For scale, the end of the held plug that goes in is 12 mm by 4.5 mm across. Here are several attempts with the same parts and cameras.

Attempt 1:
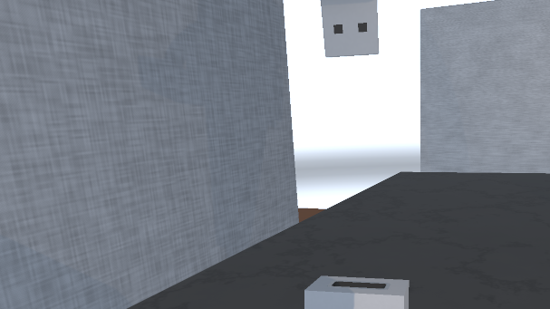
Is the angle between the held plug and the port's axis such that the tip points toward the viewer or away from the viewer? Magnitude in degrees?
Away, 19°

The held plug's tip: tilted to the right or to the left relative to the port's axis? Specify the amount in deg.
Right, 4°

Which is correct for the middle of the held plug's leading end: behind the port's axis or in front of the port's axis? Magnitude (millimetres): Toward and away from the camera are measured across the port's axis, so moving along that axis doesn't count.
Behind, 0.4 mm

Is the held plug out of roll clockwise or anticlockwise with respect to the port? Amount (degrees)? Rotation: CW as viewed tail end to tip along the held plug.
Anticlockwise, 8°
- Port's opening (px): x=359, y=284

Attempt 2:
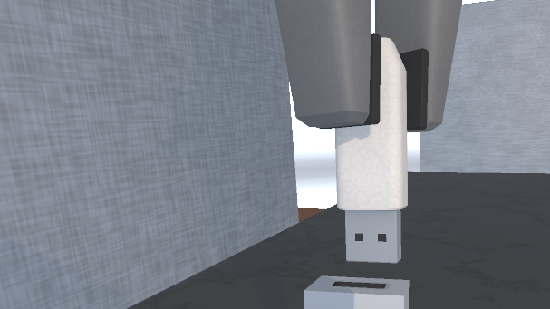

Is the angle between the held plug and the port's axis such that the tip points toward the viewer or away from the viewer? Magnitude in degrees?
0°

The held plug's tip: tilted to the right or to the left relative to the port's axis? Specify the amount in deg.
Right, 2°

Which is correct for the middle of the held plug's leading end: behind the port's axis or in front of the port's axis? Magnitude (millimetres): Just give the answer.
In front, 3.6 mm

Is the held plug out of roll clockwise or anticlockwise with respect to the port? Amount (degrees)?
Clockwise, 8°
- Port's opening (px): x=359, y=284

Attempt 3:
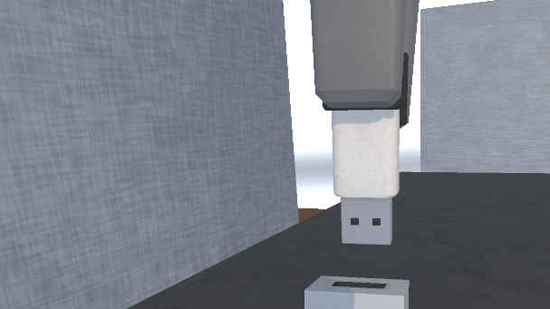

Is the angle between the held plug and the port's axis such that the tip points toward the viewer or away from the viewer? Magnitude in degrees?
Away, 7°

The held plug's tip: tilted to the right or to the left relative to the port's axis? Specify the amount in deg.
Right, 1°

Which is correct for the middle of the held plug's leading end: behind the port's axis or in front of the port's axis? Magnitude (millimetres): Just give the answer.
Behind, 4.9 mm

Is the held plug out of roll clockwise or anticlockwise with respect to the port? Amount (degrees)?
0°
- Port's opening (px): x=359, y=284

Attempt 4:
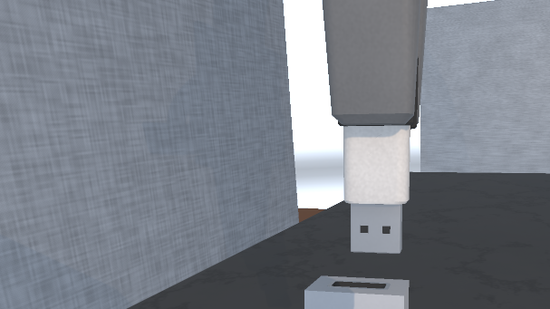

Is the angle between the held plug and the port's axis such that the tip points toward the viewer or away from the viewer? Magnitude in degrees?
Away, 1°

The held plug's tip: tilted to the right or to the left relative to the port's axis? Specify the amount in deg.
0°

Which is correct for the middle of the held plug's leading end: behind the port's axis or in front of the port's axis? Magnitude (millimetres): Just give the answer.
Behind, 3.1 mm

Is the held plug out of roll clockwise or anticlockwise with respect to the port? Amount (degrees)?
0°
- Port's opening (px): x=359, y=284

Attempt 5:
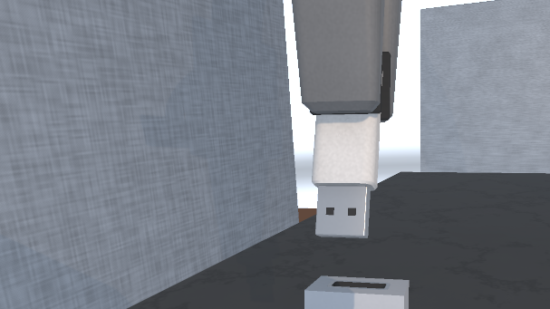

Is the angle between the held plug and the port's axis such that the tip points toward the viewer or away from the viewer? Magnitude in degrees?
Toward, 14°

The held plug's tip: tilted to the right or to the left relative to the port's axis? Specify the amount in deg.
Left, 3°

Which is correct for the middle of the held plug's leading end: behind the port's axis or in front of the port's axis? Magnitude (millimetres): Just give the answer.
Behind, 0.8 mm

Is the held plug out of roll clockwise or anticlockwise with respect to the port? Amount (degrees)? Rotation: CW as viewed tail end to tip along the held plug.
Clockwise, 1°
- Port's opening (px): x=359, y=284

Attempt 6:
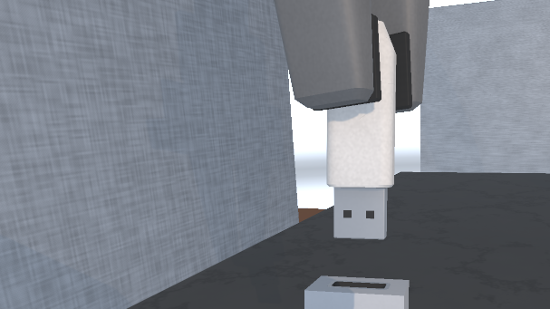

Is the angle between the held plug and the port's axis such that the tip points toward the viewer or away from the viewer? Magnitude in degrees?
0°

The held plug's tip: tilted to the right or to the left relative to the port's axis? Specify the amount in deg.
0°

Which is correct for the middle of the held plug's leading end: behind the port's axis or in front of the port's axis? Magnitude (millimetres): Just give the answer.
0.0 mm

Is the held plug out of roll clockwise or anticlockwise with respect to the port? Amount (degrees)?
0°
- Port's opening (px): x=359, y=284

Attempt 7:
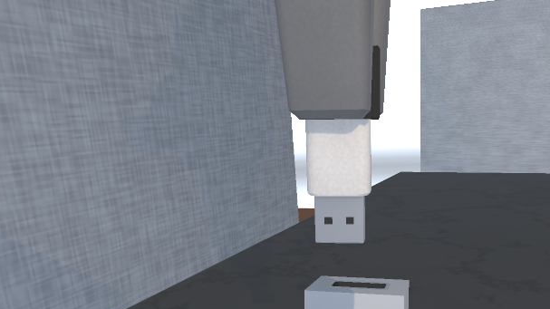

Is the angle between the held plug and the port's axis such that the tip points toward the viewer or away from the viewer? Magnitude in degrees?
Away, 5°

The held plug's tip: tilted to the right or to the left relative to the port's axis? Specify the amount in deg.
Right, 1°

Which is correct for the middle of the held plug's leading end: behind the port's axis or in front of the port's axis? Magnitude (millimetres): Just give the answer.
Behind, 6.1 mm

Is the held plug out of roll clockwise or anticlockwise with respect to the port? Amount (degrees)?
Anticlockwise, 6°
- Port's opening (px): x=359, y=284

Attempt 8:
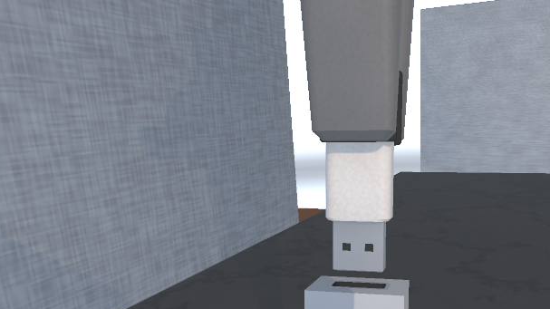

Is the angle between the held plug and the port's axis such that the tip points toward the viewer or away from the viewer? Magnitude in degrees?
0°

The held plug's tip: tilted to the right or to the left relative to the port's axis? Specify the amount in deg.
0°

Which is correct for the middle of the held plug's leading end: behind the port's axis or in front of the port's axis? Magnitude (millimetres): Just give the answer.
0.0 mm

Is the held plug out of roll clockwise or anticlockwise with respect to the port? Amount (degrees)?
0°
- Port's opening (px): x=359, y=284
